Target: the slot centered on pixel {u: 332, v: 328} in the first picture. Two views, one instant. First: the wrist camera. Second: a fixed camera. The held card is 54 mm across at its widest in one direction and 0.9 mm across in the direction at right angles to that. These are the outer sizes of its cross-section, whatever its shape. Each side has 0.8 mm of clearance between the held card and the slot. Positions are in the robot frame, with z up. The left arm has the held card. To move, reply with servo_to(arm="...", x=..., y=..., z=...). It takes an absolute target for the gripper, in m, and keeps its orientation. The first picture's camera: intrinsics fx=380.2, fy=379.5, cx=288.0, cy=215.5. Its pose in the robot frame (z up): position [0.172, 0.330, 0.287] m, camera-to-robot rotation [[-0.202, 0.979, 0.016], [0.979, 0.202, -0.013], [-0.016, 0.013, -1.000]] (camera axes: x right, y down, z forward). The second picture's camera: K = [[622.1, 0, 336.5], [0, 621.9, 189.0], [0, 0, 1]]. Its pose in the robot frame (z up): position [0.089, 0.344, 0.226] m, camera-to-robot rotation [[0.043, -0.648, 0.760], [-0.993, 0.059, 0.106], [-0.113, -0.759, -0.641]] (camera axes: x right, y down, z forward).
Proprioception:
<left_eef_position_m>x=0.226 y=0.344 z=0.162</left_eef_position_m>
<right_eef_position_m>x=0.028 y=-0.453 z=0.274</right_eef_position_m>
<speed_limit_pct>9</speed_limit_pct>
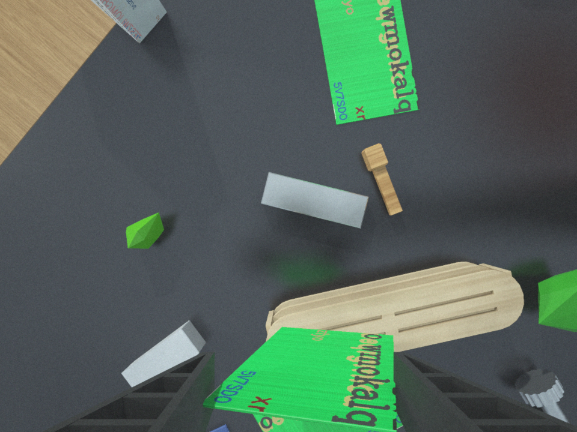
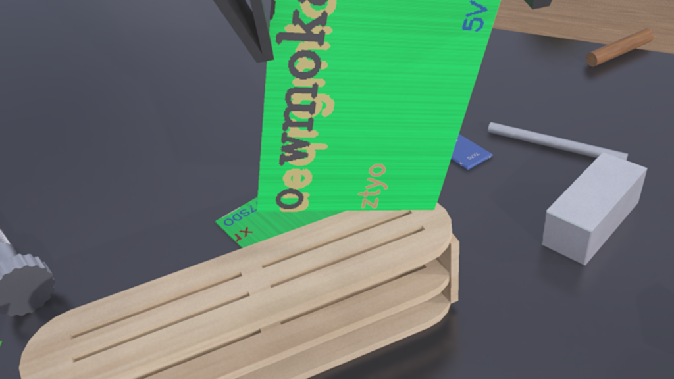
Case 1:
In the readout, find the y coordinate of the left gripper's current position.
0.344
